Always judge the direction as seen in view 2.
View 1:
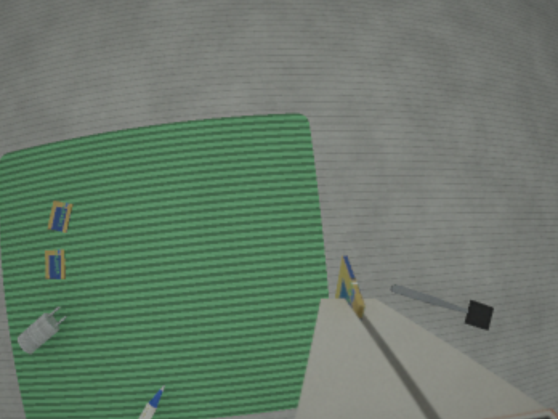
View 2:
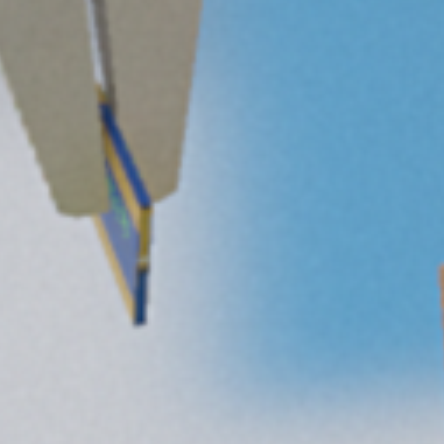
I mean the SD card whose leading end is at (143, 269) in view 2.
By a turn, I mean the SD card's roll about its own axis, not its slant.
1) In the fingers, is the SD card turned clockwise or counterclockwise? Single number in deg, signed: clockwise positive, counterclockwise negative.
+4
